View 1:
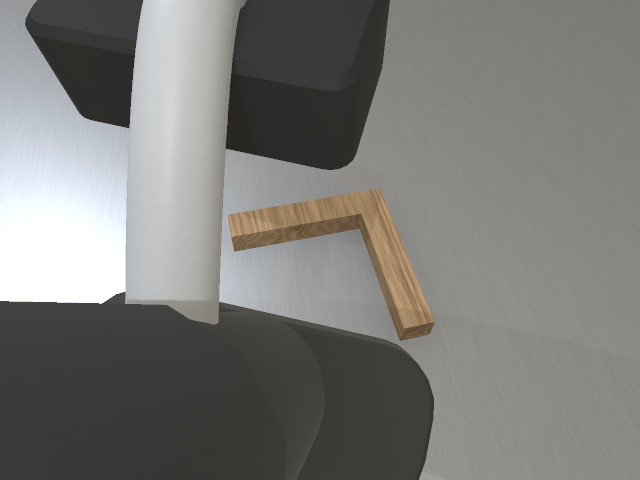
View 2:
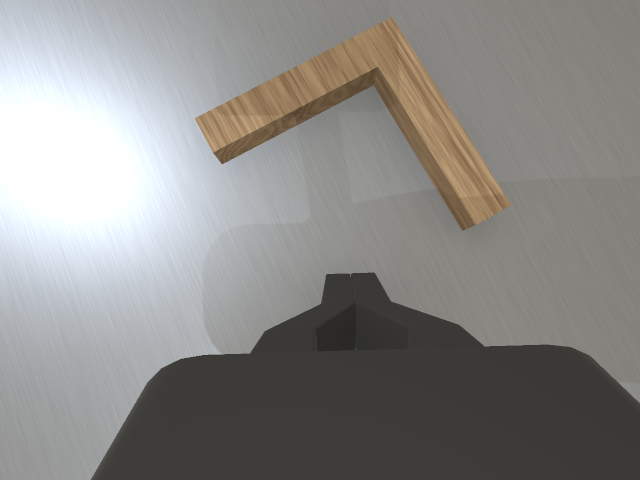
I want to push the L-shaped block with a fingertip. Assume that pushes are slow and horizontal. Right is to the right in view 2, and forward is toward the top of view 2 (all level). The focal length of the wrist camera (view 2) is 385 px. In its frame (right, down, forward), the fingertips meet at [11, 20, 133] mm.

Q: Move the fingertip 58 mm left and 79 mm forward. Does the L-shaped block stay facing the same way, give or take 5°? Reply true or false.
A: false

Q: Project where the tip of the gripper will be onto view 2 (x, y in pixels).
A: [192, 83]

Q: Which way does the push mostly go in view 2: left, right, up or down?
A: up
